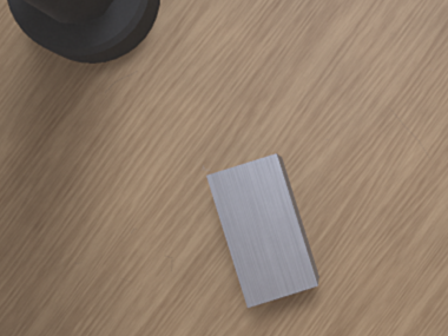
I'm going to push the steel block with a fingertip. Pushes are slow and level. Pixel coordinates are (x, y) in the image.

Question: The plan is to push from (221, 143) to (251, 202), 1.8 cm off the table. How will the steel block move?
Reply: It slides along with almost no turn.

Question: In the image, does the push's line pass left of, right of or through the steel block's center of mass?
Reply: Through it

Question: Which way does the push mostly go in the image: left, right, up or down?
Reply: down
